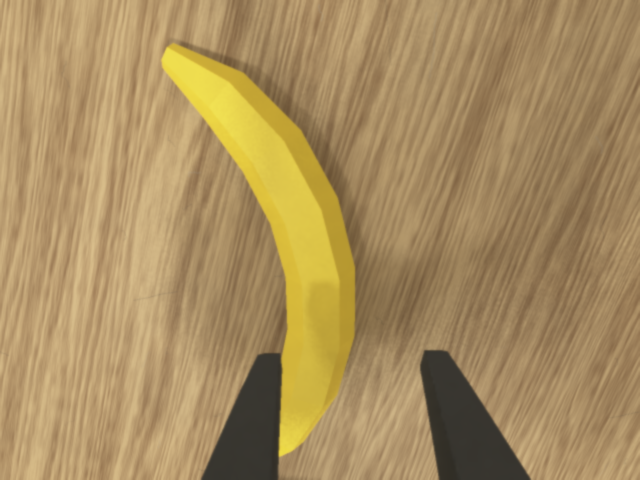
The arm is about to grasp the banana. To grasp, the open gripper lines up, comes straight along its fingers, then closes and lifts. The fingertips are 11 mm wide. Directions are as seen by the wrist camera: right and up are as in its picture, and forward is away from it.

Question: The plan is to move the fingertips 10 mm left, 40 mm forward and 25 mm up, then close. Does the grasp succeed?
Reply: Yes.

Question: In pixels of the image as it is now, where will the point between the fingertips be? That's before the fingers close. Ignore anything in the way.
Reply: (319, 268)

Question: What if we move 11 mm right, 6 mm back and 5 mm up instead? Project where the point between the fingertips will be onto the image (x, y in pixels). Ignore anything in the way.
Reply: (392, 346)

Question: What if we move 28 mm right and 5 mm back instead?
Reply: (451, 363)

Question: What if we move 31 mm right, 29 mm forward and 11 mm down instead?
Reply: (430, 366)

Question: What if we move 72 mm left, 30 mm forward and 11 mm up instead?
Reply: (148, 306)
